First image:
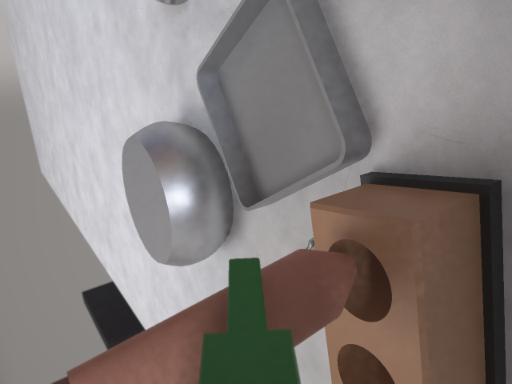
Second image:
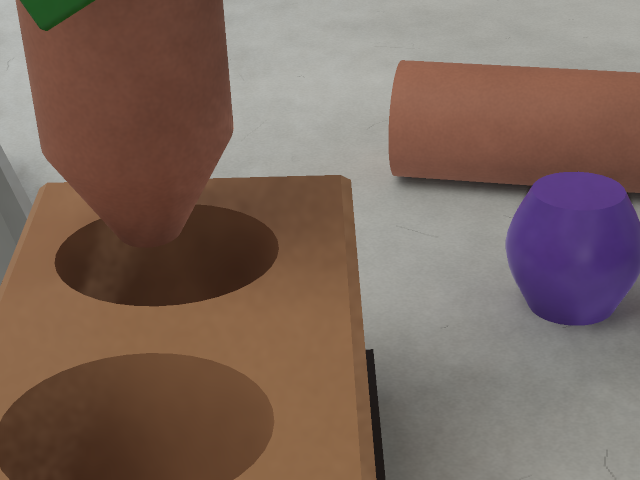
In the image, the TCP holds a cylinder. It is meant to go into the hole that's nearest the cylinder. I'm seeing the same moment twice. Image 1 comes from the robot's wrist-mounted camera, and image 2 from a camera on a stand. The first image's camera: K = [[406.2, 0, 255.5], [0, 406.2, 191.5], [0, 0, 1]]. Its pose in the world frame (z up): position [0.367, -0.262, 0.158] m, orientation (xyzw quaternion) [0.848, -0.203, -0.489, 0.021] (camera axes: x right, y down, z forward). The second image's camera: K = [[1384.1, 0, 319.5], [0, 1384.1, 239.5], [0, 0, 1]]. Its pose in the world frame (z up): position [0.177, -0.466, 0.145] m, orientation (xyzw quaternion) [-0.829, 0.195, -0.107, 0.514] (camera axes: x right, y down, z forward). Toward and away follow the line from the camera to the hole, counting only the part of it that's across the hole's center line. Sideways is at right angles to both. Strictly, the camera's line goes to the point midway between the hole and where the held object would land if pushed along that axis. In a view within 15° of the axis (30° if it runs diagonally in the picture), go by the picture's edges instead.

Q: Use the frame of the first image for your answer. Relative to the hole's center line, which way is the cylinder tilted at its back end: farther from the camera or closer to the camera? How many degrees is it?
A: 4° farther
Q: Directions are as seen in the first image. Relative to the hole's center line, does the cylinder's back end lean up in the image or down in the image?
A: down
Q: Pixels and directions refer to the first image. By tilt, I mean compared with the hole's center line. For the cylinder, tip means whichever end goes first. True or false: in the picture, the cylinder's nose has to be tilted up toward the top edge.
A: False
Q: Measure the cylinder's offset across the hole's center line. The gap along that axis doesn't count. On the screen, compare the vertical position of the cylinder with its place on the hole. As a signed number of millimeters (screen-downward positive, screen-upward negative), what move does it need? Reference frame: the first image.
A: +7.0 mm
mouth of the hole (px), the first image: (356,280)
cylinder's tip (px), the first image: (347,264)
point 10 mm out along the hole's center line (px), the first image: (338,289)
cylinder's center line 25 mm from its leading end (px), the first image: (300,292)
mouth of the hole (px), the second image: (167,251)
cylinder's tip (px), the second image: (150,230)
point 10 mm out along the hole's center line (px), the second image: (162,193)
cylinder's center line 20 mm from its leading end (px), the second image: (135,118)
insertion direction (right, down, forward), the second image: [0.02, 0.89, 0.45]
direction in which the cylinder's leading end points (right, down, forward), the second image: [0.04, 0.84, 0.54]
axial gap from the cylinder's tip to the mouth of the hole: 0.7 mm
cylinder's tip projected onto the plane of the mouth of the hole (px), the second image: (150,234)
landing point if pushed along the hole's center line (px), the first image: (348,264)
